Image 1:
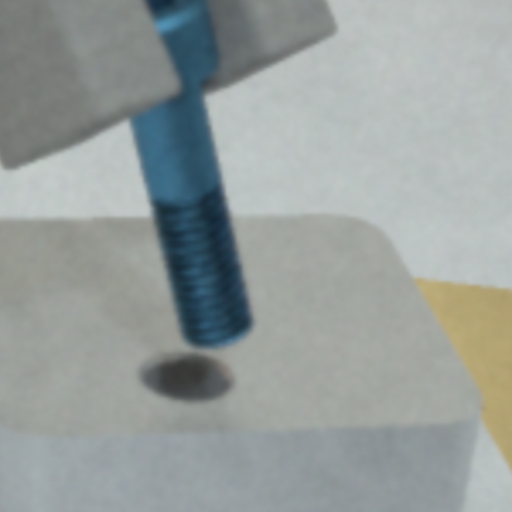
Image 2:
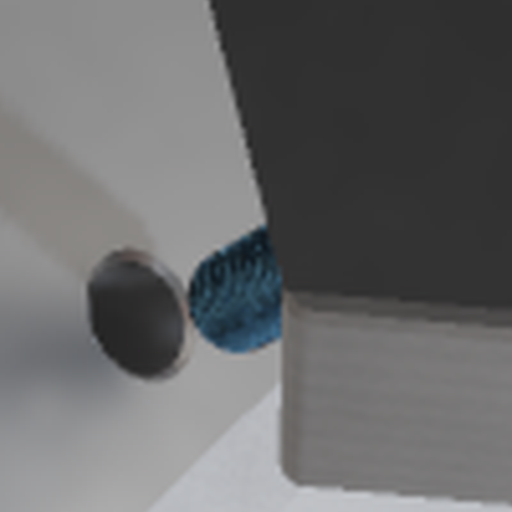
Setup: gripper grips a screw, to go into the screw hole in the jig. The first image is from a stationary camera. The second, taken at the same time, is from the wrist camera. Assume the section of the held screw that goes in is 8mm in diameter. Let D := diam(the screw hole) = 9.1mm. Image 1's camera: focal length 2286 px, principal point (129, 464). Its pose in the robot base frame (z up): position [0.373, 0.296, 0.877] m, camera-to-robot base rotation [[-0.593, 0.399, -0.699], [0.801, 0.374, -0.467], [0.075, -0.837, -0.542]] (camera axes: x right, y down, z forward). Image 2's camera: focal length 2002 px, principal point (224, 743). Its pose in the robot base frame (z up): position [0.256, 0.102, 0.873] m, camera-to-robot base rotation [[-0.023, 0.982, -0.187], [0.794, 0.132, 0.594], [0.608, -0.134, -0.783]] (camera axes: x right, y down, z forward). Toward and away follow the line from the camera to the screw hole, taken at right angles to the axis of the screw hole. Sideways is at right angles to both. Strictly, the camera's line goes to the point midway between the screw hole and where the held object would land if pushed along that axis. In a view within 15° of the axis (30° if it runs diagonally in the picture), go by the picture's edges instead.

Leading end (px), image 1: (218, 331)
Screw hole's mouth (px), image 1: (186, 376)
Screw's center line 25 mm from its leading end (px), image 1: (168, 115)
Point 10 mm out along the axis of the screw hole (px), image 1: (195, 294)
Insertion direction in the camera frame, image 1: [-0.08, 0.84, 0.54]
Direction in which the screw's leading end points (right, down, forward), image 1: [0.22, 0.82, 0.52]
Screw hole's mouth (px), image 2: (142, 315)
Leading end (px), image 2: (233, 302)
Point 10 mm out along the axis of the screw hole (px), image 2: (221, 273)
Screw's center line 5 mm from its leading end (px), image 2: (261, 288)
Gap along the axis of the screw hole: 7.1 mm
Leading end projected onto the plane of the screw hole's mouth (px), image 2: (178, 330)
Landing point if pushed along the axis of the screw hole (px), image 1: (211, 388)
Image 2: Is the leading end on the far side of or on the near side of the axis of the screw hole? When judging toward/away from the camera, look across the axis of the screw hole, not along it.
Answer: Far side
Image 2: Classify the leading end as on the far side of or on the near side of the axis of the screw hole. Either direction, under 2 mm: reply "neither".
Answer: Far side
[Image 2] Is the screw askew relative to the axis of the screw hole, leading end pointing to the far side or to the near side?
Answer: Far side
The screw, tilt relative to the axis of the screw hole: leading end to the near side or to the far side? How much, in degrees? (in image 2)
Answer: Far side, 17°
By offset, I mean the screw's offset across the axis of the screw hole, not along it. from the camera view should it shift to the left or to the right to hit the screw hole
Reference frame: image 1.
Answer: to the left
